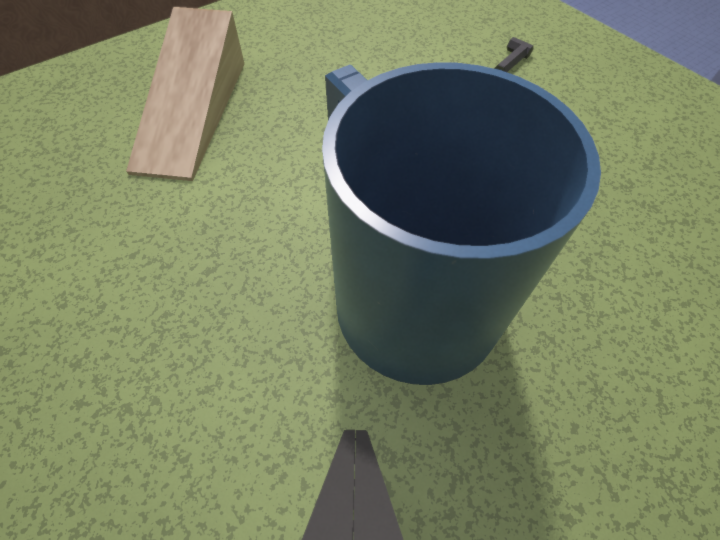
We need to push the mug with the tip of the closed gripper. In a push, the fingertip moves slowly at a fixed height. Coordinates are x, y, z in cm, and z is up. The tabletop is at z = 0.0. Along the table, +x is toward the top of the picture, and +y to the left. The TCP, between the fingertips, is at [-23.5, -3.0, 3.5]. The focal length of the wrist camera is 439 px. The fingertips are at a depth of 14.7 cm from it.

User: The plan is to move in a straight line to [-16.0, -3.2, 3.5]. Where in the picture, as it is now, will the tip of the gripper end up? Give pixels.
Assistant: [361, 249]

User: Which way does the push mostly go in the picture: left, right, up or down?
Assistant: up

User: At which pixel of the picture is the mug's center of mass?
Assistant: [421, 243]

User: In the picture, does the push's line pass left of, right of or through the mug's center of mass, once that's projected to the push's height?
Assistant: Left of it

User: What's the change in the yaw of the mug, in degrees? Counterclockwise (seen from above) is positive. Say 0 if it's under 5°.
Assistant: -29
